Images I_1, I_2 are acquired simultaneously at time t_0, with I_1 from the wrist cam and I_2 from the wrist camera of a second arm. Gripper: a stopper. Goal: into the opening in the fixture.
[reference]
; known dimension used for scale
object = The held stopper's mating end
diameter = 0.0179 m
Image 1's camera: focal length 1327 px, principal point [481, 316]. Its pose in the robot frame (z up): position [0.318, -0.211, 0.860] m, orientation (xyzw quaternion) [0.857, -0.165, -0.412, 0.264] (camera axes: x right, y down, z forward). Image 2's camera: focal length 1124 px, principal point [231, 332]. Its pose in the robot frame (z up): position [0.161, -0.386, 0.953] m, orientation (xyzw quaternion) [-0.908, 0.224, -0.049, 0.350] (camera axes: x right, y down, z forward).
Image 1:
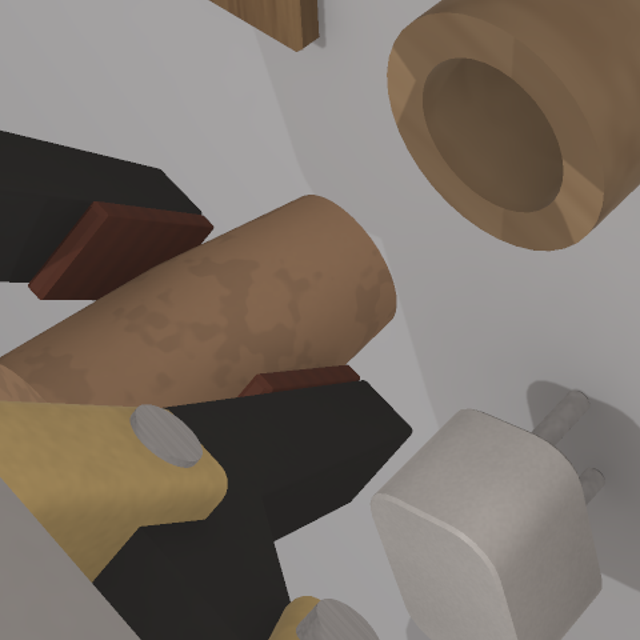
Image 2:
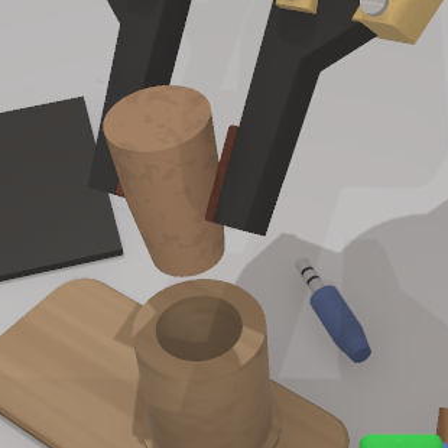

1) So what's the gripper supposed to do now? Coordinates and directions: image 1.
Swing the stopper's tail end 5 degrees down in the image, pivoting on its tip. Then push it straight in.
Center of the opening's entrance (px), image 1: [490, 137]
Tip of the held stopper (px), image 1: [343, 261]
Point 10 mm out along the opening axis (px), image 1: [428, 190]
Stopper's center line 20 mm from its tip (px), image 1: [171, 381]
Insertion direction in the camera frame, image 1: [0.62, -0.59, 0.52]
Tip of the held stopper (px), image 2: [188, 251]
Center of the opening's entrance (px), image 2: [199, 327]
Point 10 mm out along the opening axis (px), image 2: [194, 294]
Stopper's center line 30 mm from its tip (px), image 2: [158, 124]
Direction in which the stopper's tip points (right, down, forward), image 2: [0.15, 0.68, 0.72]
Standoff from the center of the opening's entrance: 22.3 mm
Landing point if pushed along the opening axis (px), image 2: [198, 327]
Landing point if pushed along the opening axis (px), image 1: [490, 137]
